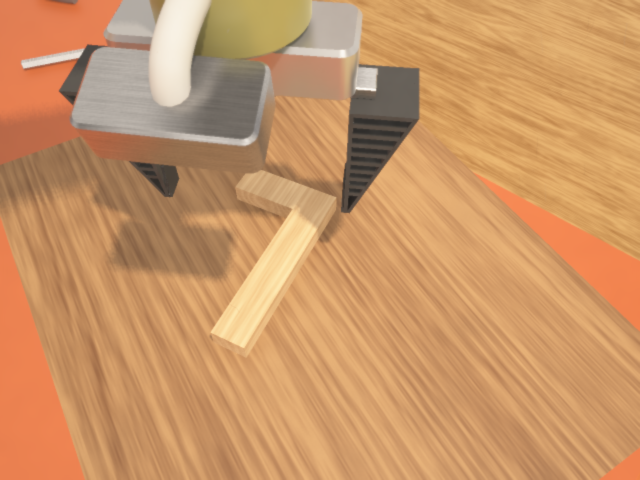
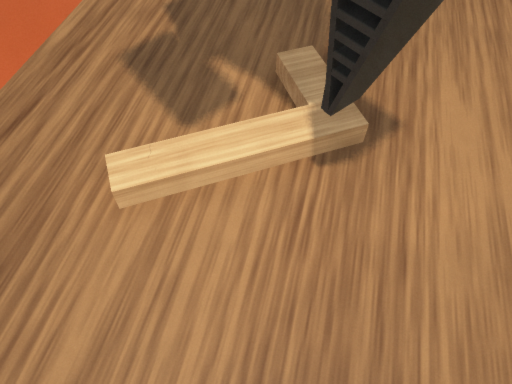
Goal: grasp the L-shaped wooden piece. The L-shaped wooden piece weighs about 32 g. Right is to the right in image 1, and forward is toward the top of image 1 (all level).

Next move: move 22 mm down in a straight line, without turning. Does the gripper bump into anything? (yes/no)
no
